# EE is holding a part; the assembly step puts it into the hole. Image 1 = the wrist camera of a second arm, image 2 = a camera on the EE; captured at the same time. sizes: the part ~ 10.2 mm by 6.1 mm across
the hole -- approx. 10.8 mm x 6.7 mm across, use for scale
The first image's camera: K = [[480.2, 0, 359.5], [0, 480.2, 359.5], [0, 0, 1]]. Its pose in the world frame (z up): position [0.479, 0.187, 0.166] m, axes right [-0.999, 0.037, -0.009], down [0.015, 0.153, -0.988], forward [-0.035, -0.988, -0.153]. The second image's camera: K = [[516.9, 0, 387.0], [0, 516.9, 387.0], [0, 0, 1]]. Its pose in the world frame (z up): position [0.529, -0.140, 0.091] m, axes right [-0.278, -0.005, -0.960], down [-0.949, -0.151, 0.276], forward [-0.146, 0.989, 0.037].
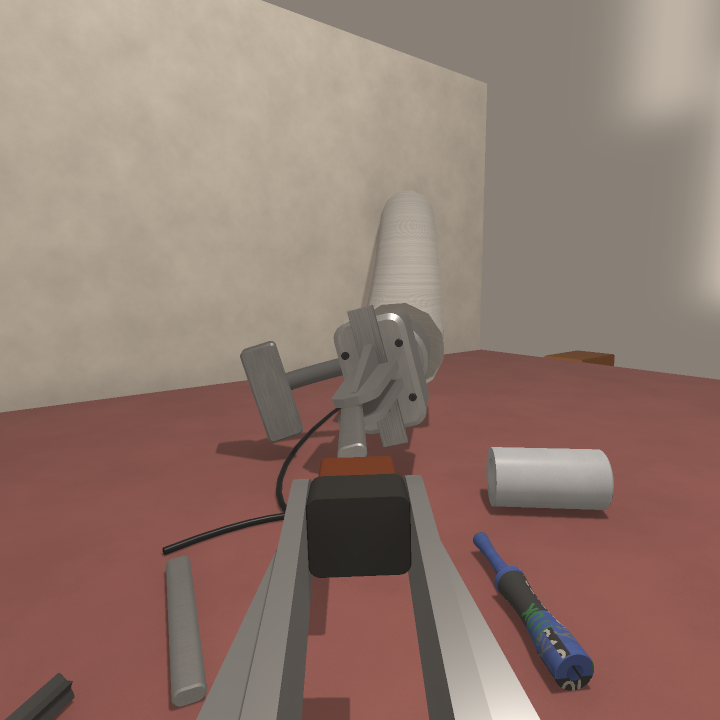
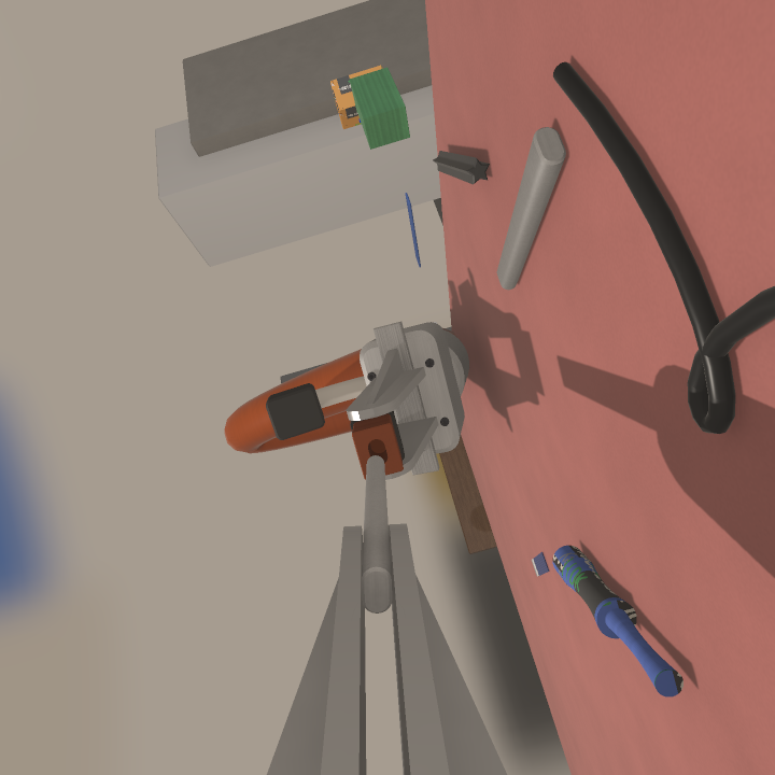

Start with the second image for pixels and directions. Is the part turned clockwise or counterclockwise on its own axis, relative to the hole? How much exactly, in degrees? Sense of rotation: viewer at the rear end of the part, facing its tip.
Clockwise, 13°
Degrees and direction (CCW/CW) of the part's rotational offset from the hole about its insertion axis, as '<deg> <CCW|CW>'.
13 CW
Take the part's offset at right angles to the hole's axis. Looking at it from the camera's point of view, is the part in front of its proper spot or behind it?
front
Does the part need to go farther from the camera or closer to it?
Farther from the camera, by 1.2 mm.
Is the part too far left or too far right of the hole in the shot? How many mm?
Left, 0.9 mm
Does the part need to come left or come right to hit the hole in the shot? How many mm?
Right, 0.9 mm
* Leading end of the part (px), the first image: (352, 454)
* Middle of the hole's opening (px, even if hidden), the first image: (357, 483)
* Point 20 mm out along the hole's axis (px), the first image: (356, 459)
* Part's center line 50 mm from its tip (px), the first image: (352, 416)
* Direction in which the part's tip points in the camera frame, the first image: [0.02, 0.14, -0.99]
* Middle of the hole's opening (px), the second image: (377, 452)
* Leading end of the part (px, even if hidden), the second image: (375, 469)
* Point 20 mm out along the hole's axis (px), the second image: (378, 468)
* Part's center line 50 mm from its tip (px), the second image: (376, 532)
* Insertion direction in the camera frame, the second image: [-0.02, -0.16, 0.99]
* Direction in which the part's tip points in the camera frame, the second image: [-0.02, -0.16, 0.99]
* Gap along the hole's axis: 24.2 mm
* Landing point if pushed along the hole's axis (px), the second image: (375, 449)
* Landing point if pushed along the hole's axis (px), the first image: (352, 482)
